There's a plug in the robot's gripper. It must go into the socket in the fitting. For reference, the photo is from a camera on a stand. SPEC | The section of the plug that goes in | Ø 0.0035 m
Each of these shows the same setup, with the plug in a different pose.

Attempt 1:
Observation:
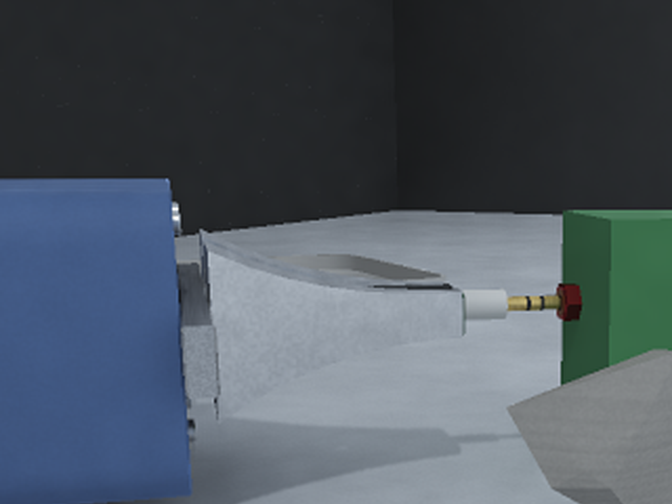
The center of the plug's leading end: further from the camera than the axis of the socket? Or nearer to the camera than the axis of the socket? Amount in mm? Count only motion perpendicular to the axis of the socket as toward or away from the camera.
0.0 mm
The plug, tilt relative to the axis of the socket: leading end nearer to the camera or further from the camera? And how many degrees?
0°
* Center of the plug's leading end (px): (559, 302)
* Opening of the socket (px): (560, 302)

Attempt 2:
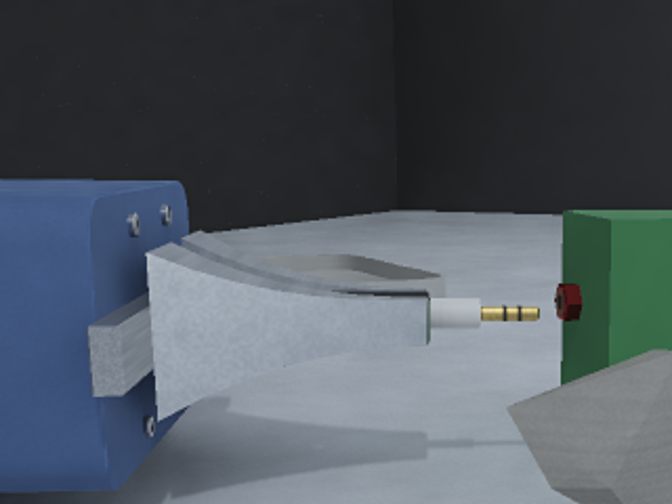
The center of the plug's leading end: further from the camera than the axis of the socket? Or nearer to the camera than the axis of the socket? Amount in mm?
Nearer, 6.1 mm
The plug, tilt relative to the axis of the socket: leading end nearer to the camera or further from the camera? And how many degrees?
Nearer, 11°
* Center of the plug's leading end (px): (538, 313)
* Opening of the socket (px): (560, 302)
